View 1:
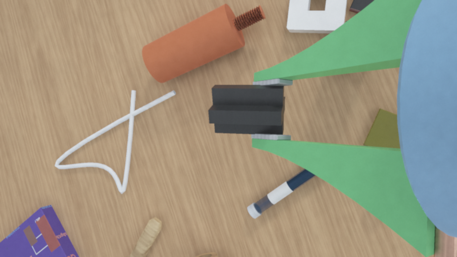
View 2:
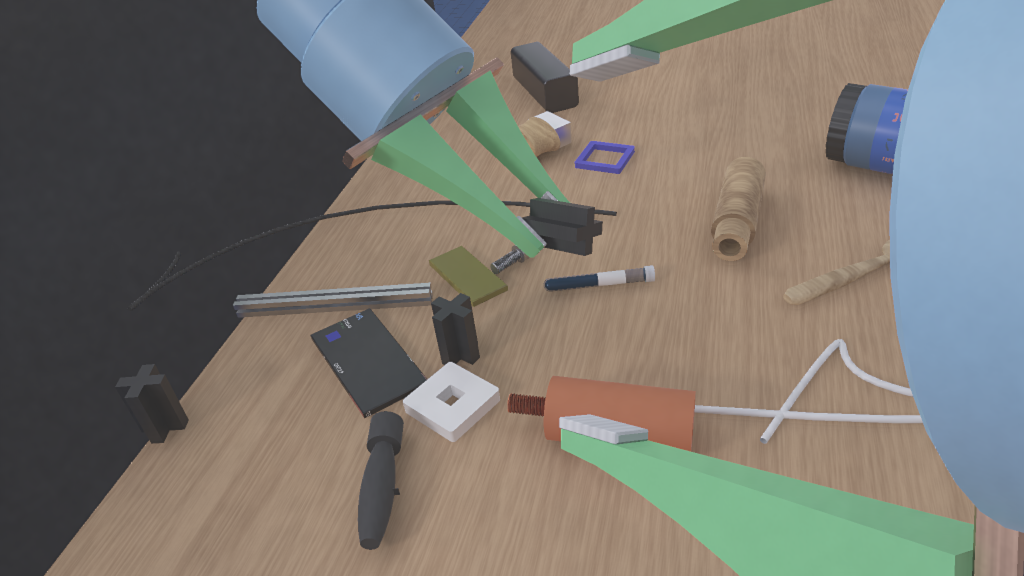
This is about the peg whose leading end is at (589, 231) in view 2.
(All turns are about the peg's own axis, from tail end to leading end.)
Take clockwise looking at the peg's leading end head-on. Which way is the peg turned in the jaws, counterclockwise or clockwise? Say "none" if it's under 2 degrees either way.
clockwise
